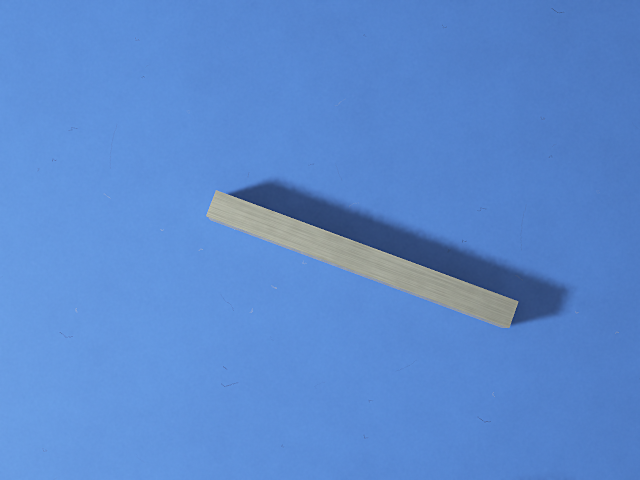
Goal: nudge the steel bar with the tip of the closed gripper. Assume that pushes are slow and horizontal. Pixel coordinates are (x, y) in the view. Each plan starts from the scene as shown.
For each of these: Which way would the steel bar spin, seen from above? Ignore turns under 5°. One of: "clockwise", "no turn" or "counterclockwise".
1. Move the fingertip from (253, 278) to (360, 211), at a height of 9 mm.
clockwise
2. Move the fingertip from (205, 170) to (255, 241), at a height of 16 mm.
counterclockwise
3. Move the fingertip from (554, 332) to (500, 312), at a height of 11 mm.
no turn
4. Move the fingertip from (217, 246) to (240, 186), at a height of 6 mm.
clockwise
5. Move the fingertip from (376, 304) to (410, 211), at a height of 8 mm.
counterclockwise
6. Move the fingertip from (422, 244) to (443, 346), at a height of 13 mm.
clockwise
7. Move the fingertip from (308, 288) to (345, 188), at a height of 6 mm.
clockwise
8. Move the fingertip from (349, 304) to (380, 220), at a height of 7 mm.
counterclockwise
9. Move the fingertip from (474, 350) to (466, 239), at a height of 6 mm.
counterclockwise
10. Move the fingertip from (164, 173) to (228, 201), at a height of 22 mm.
no turn
